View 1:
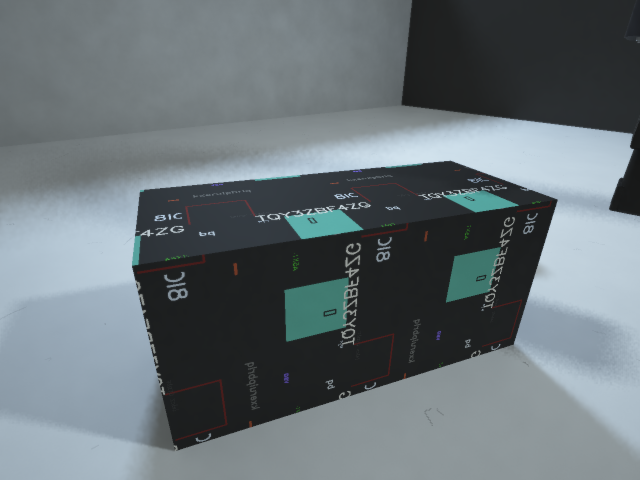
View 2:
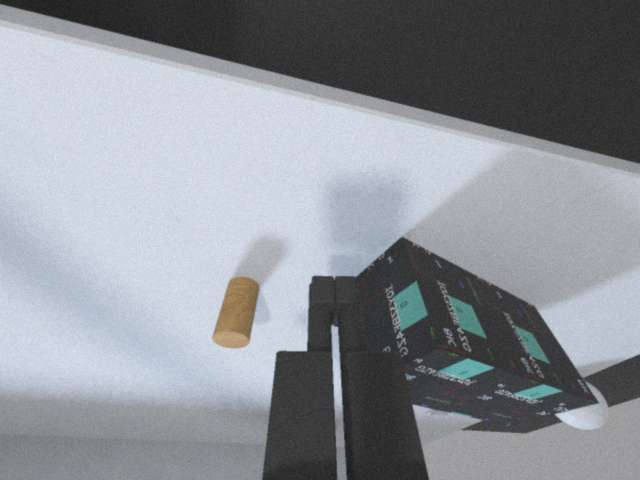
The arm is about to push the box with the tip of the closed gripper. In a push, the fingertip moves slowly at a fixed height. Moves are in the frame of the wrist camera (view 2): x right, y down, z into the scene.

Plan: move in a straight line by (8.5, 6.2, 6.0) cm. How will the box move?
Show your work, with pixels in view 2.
The push goes from (332, 289) to (447, 361).
In view 2, it goes mostly right.
The center of mass is at (460, 340). Projected to the push's height, it's at (474, 377).
The push's line passes through the center of mass.
Pushing right, through the center of mass, slides it with almost no turn.
Answer: It slides along with almost no turn.

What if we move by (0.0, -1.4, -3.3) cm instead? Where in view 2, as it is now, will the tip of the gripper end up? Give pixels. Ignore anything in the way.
(337, 268)

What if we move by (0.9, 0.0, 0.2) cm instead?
(350, 288)

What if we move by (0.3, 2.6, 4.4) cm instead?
(333, 317)

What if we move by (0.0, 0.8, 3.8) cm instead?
(330, 290)

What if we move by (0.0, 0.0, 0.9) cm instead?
(332, 286)

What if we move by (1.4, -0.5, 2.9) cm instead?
(354, 272)

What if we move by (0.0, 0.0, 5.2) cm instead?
(329, 275)
